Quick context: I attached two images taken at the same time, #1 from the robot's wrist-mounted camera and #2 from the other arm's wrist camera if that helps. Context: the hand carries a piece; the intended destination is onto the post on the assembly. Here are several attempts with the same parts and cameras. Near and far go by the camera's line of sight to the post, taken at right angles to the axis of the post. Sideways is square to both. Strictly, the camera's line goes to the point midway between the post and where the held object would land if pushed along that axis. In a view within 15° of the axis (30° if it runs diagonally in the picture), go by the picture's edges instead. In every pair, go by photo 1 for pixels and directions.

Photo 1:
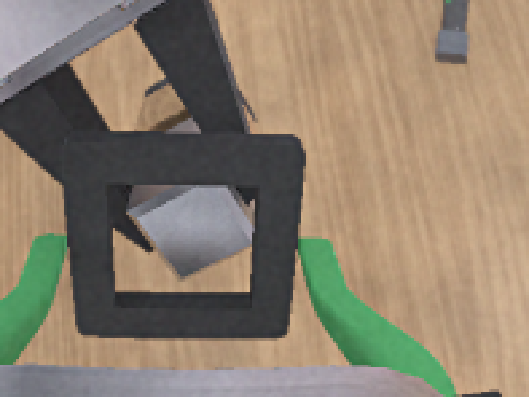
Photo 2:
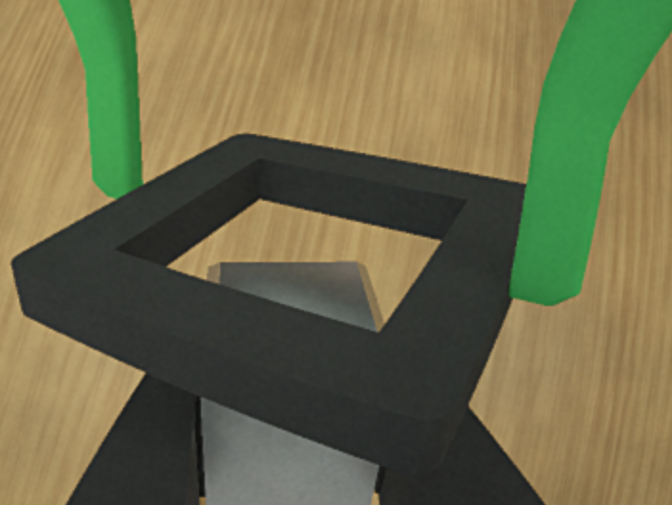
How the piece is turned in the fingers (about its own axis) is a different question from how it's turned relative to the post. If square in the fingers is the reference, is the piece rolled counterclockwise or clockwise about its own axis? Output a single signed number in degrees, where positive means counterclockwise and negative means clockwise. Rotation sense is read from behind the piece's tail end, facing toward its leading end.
0
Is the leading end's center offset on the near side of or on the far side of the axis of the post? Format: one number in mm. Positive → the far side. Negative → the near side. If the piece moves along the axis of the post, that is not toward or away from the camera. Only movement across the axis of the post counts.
-2.7
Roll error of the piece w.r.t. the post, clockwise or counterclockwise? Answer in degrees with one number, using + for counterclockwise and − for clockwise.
-32
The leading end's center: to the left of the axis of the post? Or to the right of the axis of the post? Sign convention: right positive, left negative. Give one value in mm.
-2.8
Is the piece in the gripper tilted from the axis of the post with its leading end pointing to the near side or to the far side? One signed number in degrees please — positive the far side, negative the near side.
1
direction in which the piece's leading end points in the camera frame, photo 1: [-0.07, -0.30, 0.95]

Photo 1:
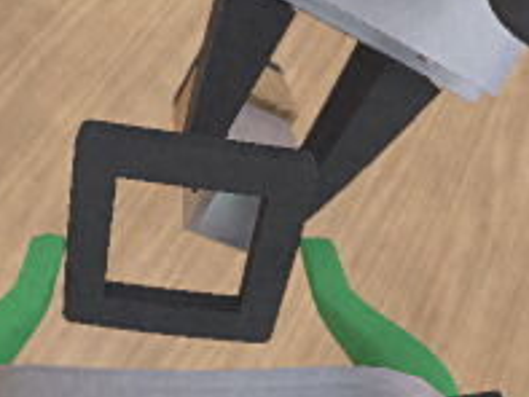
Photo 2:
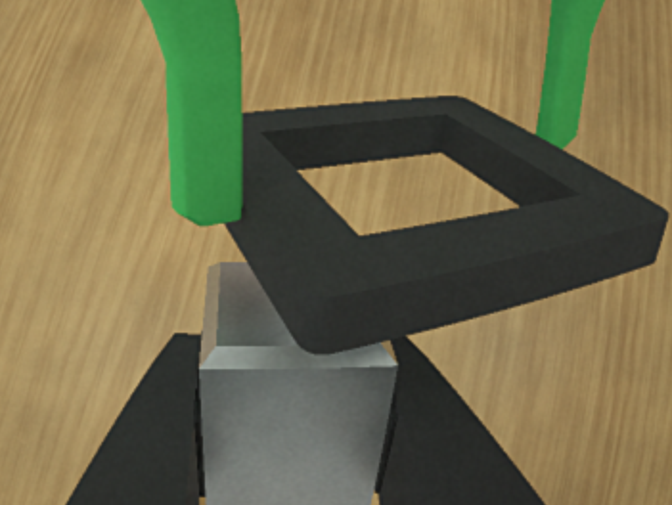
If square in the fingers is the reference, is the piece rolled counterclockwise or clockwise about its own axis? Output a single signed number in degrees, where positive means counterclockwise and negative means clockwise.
-8
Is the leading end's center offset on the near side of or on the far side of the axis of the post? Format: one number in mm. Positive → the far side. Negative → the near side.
-3.5
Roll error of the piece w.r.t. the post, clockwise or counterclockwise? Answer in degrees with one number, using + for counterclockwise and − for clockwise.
17
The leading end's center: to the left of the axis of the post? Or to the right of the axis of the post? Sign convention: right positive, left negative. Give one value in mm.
-16.2
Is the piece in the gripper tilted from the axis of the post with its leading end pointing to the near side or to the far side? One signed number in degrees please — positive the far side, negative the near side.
1
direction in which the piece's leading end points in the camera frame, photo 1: [-0.08, -0.35, 0.93]

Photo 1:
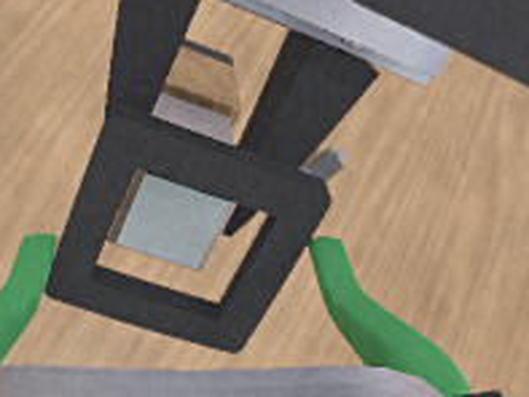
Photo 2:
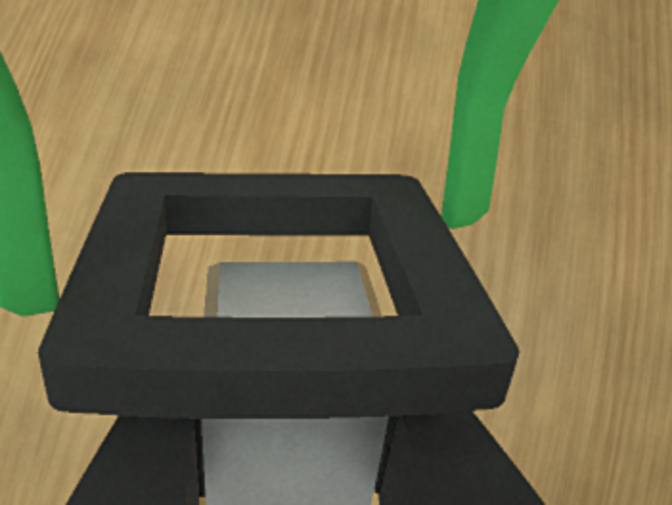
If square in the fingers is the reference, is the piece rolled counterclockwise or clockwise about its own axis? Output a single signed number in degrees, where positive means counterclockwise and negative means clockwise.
-21
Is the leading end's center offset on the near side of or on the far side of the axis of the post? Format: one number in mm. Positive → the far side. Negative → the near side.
2.4
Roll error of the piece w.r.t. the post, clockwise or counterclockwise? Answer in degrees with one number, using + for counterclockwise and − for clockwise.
0
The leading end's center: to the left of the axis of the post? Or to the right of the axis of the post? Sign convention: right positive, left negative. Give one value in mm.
2.1
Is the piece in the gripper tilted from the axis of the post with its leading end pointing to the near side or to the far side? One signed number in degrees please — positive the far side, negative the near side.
0
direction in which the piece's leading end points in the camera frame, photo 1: [-0.06, -0.38, 0.93]

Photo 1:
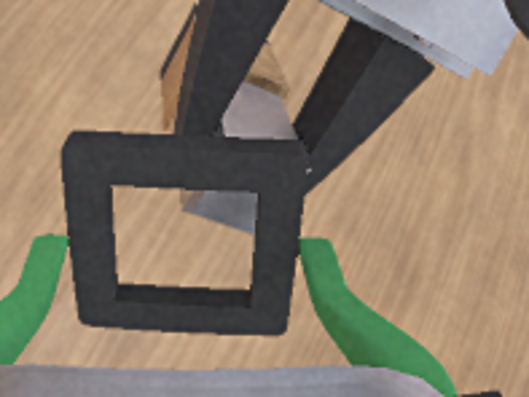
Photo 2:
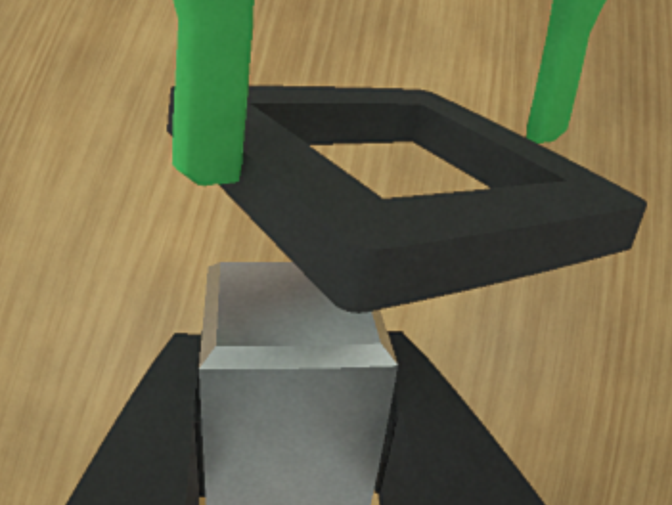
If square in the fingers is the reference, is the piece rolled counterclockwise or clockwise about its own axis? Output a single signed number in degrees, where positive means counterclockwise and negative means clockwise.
0
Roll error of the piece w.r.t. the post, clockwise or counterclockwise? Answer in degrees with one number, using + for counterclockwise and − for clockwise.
25
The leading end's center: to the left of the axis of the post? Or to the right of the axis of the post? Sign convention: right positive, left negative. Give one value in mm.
-16.1
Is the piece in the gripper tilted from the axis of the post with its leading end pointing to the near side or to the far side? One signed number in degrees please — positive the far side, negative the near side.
4
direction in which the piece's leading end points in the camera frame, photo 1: [0.00, -0.39, 0.92]

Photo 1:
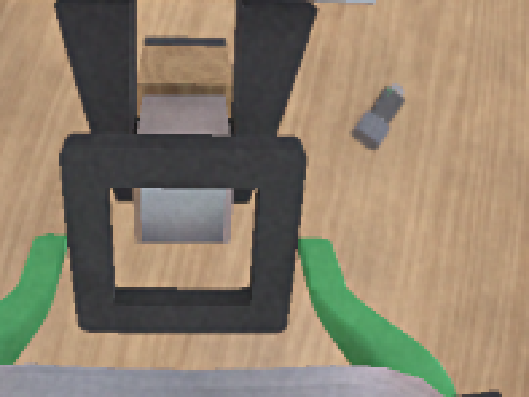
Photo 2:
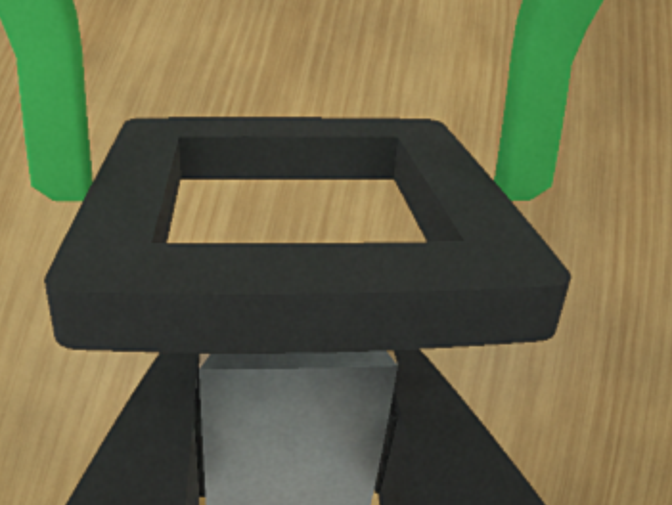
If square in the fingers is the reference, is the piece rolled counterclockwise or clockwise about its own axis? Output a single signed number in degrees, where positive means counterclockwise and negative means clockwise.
0
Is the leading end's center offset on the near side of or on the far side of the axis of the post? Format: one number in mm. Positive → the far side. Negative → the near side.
0.0
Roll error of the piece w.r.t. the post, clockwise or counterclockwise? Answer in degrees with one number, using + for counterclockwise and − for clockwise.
0
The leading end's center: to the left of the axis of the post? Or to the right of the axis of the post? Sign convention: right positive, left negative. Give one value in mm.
0.0
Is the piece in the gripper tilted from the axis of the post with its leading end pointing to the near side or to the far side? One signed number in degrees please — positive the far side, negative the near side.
0
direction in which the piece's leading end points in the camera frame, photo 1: [-0.07, -0.38, 0.92]

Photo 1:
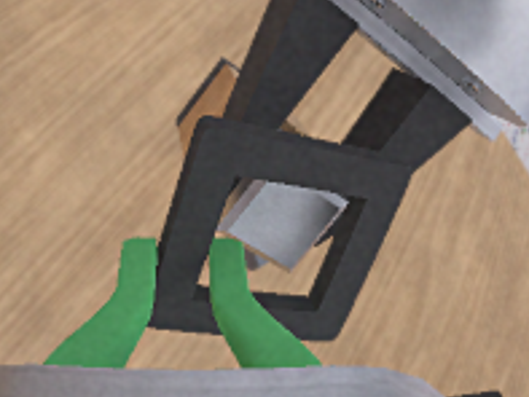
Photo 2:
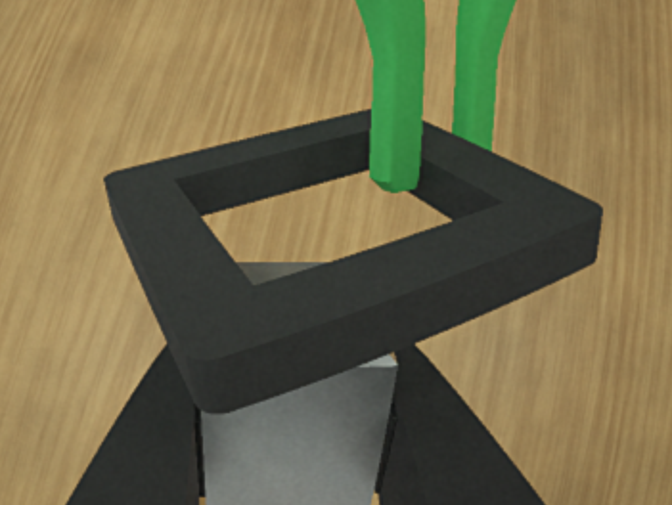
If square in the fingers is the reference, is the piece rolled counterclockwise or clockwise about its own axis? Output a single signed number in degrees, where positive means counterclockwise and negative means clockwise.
-16
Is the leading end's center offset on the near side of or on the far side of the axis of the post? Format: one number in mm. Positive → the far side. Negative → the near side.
-2.7
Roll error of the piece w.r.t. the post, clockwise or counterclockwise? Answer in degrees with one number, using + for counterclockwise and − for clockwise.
20
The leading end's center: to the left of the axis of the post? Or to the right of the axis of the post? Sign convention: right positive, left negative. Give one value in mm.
-4.5
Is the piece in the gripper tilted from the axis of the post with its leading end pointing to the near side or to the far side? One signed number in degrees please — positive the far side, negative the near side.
-6
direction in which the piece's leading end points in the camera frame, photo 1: [-0.25, -0.33, 0.91]
